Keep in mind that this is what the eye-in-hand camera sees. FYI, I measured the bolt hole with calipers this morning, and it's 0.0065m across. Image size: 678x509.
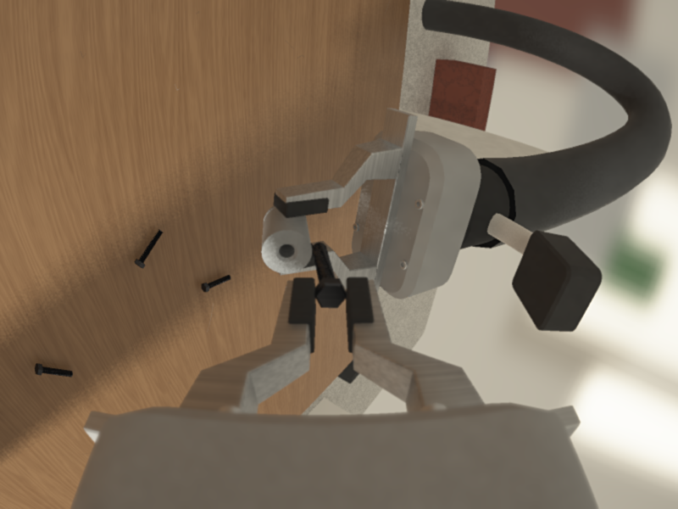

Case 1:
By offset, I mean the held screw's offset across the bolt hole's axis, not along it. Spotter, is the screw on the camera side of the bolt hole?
Yes
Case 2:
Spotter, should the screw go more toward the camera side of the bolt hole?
No
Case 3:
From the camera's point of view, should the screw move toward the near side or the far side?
Toward the far side.
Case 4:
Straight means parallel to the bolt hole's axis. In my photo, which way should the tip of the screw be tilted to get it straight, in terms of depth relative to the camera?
Toward the camera
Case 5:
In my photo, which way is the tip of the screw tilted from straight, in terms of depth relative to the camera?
Away from the camera
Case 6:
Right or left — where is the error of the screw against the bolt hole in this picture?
Right
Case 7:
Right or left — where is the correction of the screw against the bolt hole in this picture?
Left
